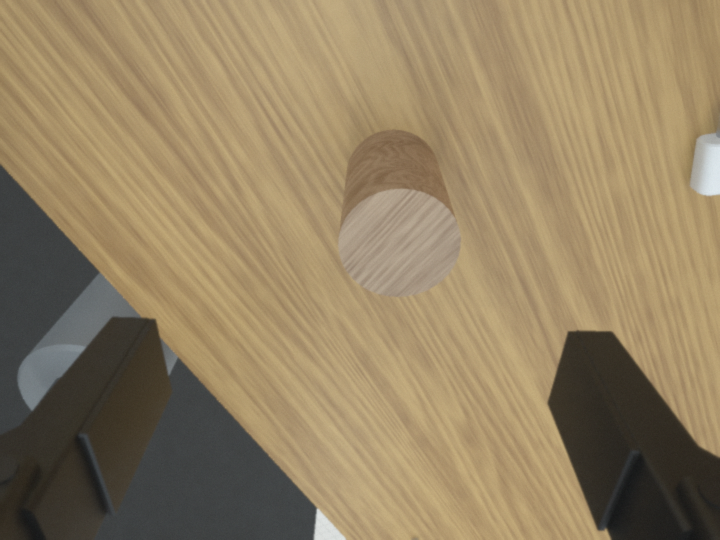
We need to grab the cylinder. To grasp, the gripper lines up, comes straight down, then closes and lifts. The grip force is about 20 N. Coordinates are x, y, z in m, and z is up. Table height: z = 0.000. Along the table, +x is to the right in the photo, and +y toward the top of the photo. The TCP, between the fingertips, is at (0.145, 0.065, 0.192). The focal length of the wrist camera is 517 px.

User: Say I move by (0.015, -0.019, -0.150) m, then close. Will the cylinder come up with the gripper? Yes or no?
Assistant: Yes

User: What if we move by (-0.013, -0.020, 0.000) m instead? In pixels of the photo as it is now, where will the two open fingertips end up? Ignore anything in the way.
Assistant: (127, 421) and (485, 432)

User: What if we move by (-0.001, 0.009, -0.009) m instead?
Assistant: (167, 299) and (548, 310)

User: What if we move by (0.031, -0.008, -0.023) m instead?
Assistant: (322, 322) and (646, 331)

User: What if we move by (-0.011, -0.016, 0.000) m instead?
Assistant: (132, 410) and (495, 421)

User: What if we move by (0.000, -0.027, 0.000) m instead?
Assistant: (187, 444) and (534, 454)

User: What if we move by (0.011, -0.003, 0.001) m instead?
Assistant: (218, 370) and (608, 382)

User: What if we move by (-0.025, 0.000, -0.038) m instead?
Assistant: (122, 264) and (423, 273)

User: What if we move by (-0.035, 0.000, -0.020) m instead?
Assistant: (54, 300) and (390, 310)
